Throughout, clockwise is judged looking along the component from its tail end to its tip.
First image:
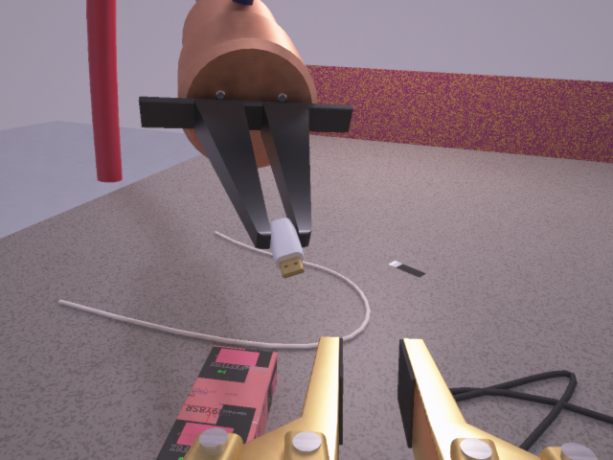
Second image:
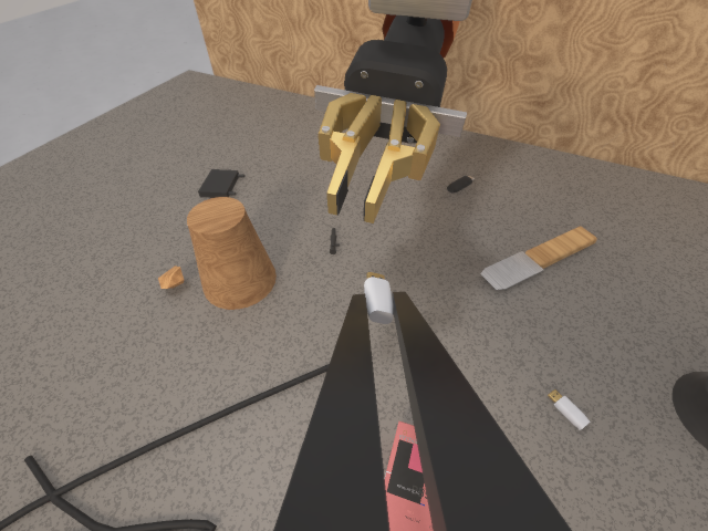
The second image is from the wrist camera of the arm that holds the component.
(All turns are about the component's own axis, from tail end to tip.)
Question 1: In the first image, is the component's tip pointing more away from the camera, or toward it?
Toward
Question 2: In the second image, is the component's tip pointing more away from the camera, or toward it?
Away
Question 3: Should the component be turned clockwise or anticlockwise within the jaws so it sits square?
Anticlockwise
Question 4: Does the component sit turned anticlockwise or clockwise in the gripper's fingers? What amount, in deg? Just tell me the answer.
19 degrees clockwise
